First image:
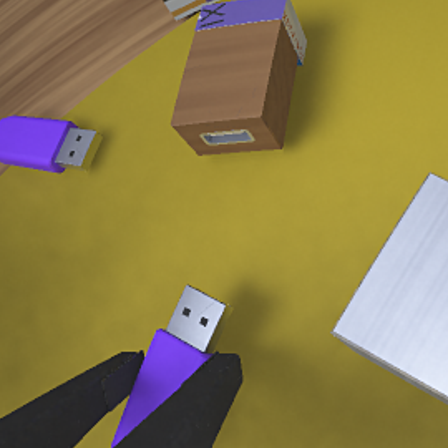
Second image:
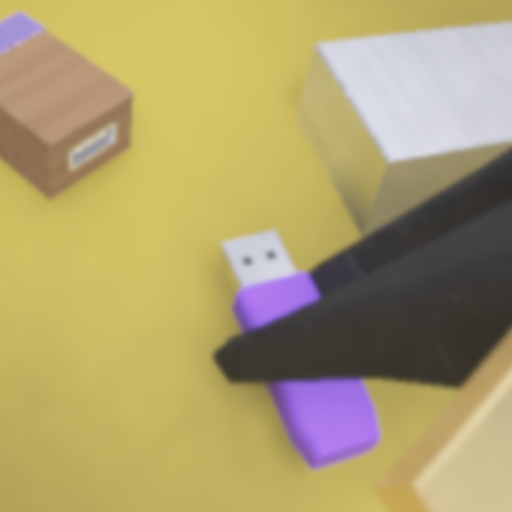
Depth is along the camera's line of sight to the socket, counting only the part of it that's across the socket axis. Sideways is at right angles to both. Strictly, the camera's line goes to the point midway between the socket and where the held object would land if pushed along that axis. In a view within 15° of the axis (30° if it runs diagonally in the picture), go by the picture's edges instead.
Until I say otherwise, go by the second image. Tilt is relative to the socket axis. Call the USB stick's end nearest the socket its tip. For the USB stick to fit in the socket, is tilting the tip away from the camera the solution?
No
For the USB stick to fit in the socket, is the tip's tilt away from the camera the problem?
Yes
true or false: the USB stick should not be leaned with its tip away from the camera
true
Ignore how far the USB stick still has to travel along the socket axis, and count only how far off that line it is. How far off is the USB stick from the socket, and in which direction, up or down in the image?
3.9 mm up
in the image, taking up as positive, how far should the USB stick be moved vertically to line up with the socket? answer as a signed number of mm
-3.9 mm
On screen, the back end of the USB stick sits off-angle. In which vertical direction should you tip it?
Up
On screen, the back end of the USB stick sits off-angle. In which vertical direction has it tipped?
Down
